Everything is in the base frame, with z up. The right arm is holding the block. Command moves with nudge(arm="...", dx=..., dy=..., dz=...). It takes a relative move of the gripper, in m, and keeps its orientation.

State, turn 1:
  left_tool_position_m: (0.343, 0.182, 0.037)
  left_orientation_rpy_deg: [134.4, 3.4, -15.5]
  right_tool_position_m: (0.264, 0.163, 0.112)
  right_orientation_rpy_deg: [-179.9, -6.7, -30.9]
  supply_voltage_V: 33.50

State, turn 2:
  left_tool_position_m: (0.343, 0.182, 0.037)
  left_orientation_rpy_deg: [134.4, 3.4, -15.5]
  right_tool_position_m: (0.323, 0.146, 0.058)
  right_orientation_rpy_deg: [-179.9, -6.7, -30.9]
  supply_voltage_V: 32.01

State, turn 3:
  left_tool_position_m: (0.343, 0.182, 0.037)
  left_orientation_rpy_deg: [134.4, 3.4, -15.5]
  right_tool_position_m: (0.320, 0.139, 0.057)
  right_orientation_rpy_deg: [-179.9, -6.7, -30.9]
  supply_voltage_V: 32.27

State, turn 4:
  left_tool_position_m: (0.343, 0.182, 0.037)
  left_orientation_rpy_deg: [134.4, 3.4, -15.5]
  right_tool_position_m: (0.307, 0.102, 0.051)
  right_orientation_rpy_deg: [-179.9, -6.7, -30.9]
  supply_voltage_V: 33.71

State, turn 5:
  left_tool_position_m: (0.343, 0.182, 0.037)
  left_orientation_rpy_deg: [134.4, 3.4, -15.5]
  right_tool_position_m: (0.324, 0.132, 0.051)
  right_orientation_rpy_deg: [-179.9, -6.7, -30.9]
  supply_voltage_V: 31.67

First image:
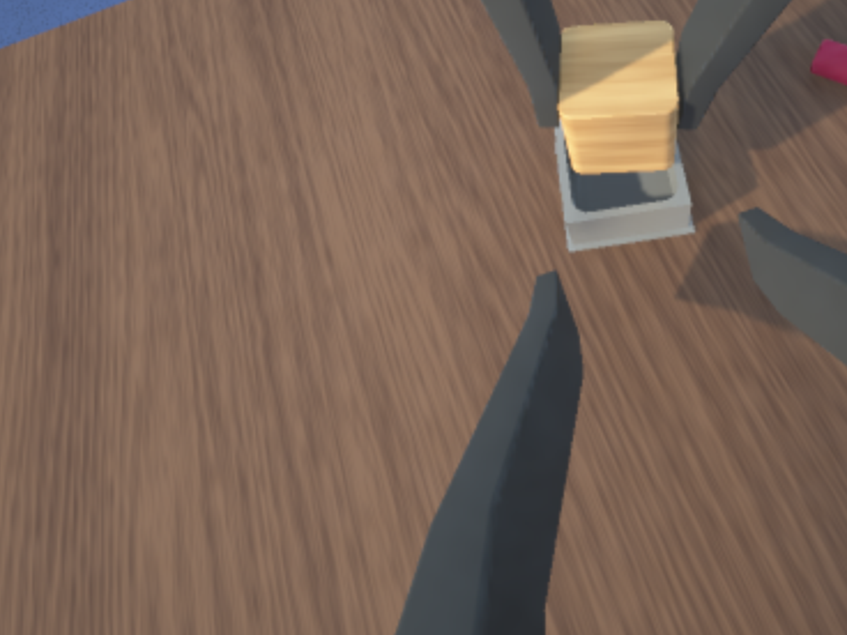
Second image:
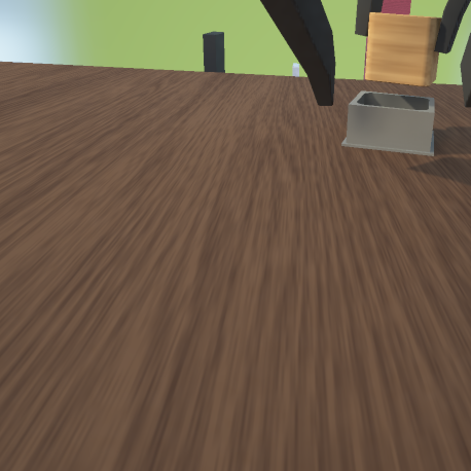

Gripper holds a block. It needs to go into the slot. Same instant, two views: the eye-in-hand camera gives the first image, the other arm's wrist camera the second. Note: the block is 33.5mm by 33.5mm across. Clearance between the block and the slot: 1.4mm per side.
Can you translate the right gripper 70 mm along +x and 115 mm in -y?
nudge(arm="right", dx=0.070, dy=-0.115, dz=0.000)
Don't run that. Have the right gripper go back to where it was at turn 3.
nudge(arm="right", dx=-0.004, dy=0.007, dz=0.006)
